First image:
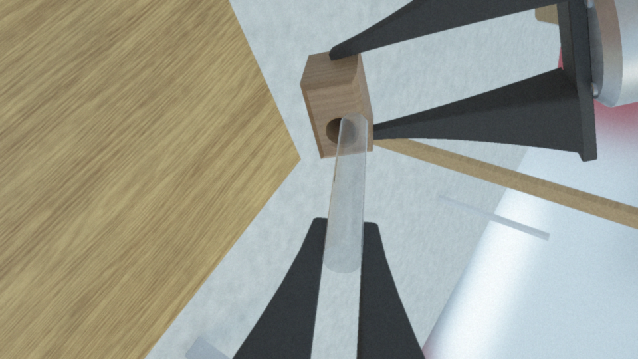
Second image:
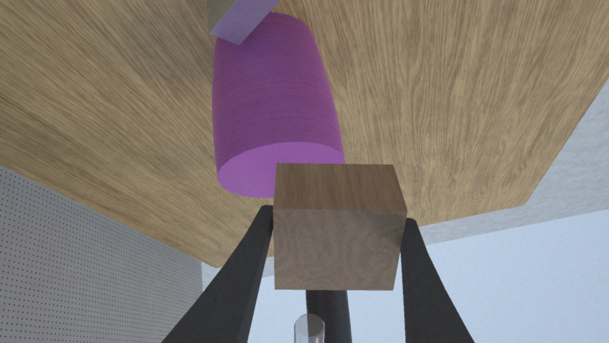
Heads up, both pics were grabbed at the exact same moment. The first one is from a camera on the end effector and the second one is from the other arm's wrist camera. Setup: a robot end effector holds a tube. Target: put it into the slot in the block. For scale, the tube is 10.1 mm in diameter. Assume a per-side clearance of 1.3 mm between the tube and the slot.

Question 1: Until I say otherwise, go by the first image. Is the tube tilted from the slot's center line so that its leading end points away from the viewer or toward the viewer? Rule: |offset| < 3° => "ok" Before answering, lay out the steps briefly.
Leading end at [354, 123]
50 mm back along its center line: [346, 210]
If it were straight, that would be at [346, 209]
The difference has a component of 1.2 px away from the viewer
At about 2.74 px/mm, that's 1.2 / 2.74 = 0.4 mm
Its rear end leans asin(0.4 / 50) = 0° that way
So: ok
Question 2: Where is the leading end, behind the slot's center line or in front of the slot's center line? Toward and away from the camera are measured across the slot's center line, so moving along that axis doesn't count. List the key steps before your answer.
The first image: leading end at [354, 123], slot at [340, 132]
The second image: leading end at [309, 324], slot at [347, 269]
Let g be the gap along the axis, d the offset away from the first image's camera, and s the offset to the right in the first image
s ≈ 4.9 mm
In the first image it looks -4.0 mm out along the axis: 0.5 g + 0.86 d - 0.02 s = -4.0
In the second image it looks 19.2 mm out along the axis: 0.71 g - 0.31 d + 0.63 s = 19.2
Solving: g = 16.5 mm, d = -14.1 mm
So: in front
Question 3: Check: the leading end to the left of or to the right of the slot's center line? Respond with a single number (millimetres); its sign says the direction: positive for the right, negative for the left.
4.9
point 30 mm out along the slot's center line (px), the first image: [335, 174]
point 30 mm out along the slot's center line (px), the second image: [341, 329]
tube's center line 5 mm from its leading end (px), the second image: [309, 334]
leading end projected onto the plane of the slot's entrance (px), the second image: [311, 289]
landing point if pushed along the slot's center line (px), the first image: [355, 103]
